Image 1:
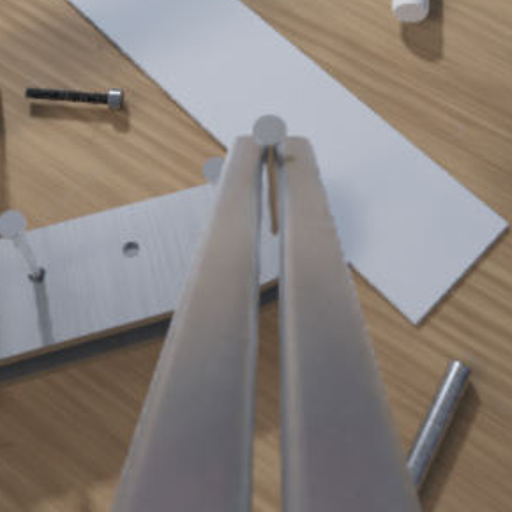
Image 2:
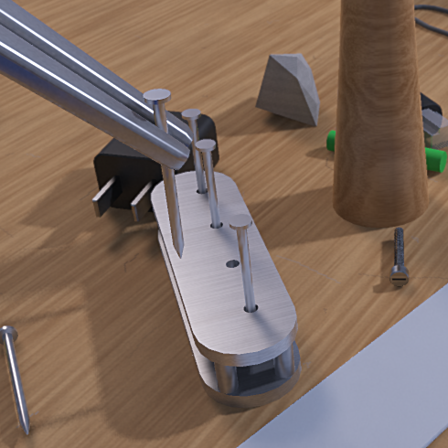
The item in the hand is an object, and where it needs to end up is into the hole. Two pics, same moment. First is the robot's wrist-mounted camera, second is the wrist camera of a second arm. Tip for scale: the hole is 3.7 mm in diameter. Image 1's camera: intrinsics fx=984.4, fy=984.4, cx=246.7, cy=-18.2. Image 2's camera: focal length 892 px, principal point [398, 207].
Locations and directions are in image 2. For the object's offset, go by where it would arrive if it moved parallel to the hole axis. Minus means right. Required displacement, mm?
-12.0 mm
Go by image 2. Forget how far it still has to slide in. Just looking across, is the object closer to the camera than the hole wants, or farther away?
closer
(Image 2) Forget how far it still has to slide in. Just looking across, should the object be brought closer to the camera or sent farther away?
farther away
